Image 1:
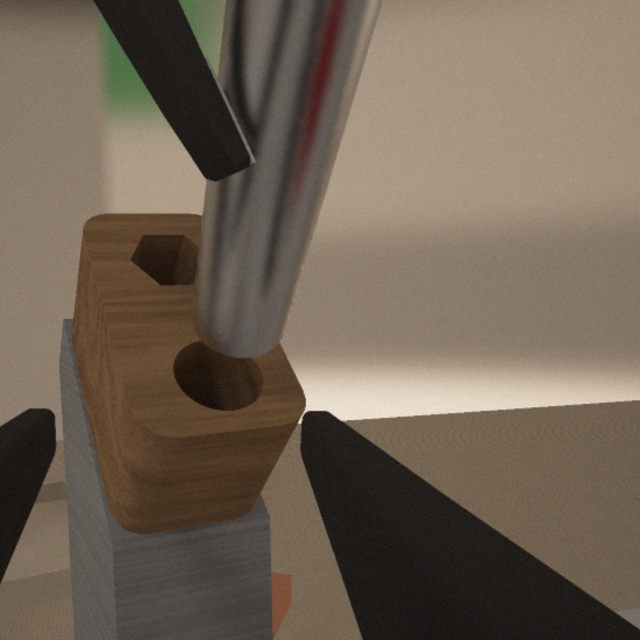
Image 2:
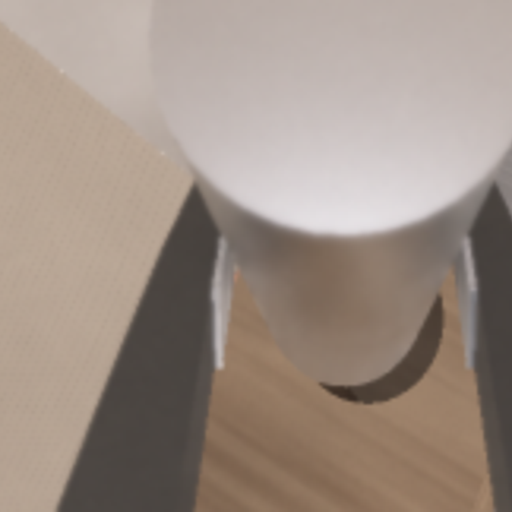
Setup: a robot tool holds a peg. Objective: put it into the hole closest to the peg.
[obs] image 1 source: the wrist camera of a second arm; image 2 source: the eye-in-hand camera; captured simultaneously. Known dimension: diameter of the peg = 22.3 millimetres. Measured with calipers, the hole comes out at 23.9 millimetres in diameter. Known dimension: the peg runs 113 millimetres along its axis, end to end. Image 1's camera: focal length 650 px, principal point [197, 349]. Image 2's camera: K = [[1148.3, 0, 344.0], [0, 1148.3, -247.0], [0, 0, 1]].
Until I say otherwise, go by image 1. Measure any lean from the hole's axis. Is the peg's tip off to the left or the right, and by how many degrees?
The right, 6°
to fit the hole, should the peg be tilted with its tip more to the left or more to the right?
left
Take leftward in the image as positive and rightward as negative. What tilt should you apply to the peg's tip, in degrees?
6°
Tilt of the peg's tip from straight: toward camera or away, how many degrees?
Away, 8°
